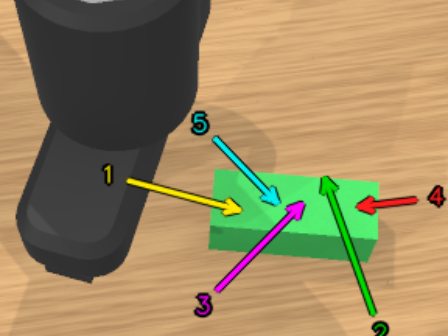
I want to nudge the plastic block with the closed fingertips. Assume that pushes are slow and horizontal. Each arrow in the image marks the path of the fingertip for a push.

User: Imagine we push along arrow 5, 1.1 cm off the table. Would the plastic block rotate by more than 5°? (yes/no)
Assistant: yes
